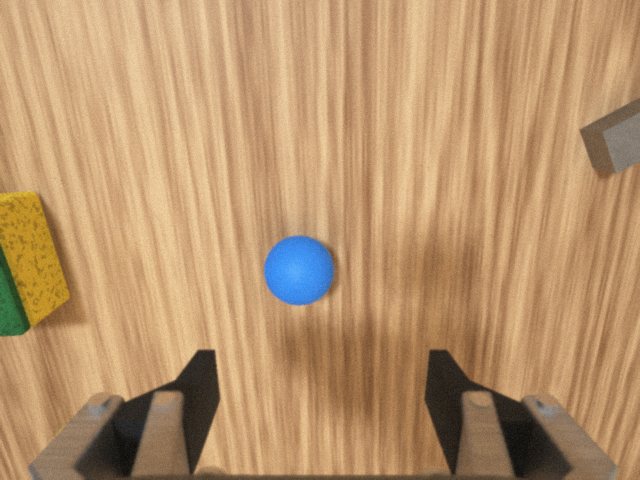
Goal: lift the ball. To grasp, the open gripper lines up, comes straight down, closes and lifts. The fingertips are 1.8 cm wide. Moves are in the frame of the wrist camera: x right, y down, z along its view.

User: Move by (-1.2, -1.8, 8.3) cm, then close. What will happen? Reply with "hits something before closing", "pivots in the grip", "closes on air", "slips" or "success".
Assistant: success

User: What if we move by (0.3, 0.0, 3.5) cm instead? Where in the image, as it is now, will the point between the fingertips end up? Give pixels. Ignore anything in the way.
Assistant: (328, 344)

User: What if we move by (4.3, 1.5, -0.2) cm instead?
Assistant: (471, 431)
